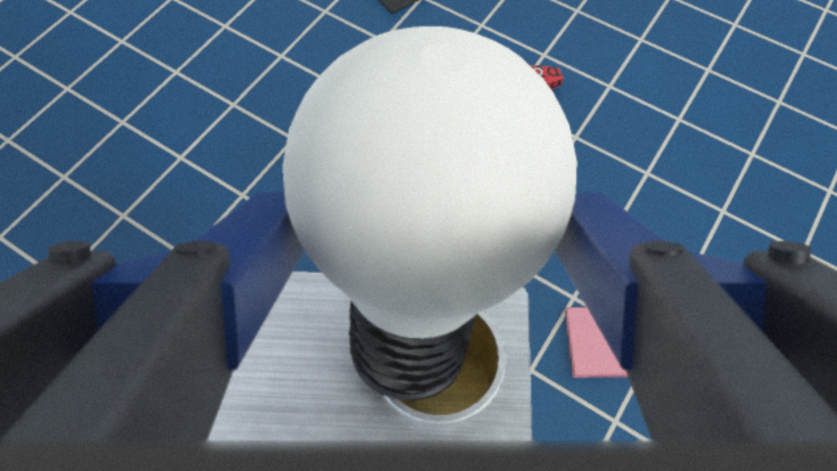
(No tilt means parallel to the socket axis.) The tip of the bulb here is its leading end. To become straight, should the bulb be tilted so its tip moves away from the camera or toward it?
It should be tilted so its tip moves away from the camera.
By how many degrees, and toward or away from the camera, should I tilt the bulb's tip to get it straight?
12 degrees, away from the camera.
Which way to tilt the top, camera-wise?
Toward the camera.
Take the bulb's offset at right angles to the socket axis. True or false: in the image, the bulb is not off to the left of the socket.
False
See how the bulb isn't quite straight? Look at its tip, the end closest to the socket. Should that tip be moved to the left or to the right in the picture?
Right
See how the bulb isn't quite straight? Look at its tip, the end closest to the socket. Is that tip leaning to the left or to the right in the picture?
Left
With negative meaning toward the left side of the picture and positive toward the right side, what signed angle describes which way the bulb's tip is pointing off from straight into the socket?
-4°
